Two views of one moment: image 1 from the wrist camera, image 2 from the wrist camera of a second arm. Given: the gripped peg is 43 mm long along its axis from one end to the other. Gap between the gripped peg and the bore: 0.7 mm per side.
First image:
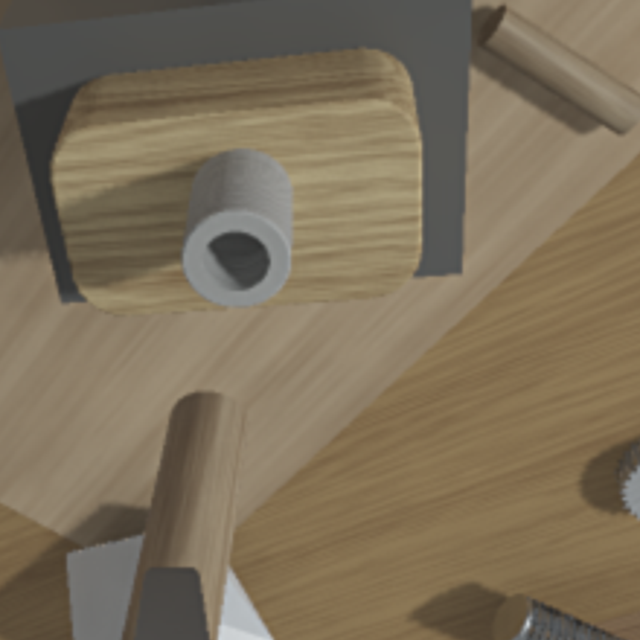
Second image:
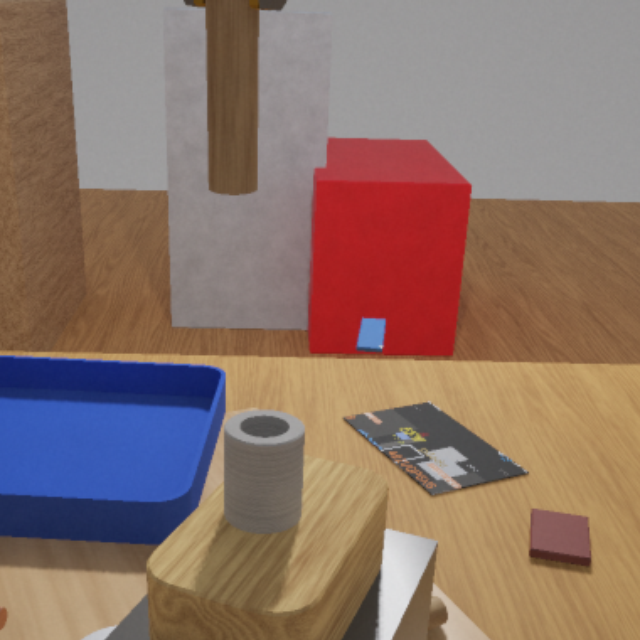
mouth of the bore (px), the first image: (235, 261)
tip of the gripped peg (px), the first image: (208, 421)
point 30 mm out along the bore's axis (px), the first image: (227, 364)
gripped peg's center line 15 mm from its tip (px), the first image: (194, 500)
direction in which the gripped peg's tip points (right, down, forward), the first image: [0.14, -0.69, 0.71]
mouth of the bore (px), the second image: (264, 426)
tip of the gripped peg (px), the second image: (233, 188)
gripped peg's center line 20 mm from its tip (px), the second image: (232, 89)
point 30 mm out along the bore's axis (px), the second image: (266, 303)
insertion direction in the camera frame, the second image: [-0.03, 0.91, 0.42]
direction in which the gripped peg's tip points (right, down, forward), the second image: [-0.02, 0.88, 0.47]
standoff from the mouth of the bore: 54.2 mm
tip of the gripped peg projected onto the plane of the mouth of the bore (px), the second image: (232, 420)
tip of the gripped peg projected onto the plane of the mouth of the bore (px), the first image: (229, 219)
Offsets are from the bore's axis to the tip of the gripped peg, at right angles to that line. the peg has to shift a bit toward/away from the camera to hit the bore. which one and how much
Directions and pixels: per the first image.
away, 7.9 mm
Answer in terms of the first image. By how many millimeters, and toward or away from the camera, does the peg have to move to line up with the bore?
7.9 mm away from the camera.
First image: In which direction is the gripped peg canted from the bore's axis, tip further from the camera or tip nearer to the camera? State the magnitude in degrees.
2° nearer
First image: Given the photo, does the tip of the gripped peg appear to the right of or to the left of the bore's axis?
left
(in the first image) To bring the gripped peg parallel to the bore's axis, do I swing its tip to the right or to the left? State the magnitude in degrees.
3° left
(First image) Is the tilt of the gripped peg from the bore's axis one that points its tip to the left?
no
